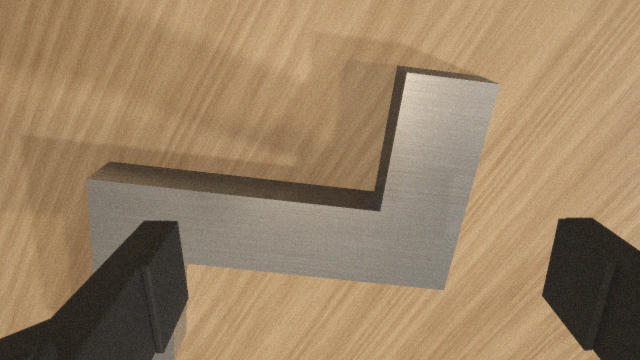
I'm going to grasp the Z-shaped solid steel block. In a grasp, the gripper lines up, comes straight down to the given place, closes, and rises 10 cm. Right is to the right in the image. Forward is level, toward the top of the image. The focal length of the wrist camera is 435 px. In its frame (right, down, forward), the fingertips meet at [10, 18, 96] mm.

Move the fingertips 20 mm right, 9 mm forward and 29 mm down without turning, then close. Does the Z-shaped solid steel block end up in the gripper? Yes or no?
No

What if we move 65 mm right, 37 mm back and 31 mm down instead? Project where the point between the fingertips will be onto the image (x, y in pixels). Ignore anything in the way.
[554, 306]

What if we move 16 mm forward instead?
[369, 193]

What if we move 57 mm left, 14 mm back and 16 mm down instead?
[143, 273]

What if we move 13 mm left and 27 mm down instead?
[309, 208]
